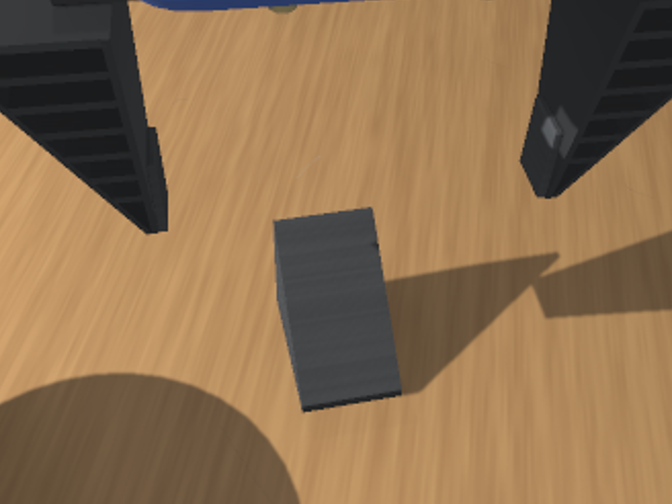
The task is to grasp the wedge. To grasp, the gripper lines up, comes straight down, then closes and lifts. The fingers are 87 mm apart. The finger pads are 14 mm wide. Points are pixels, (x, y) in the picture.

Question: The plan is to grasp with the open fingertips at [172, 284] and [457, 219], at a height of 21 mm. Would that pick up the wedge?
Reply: Yes
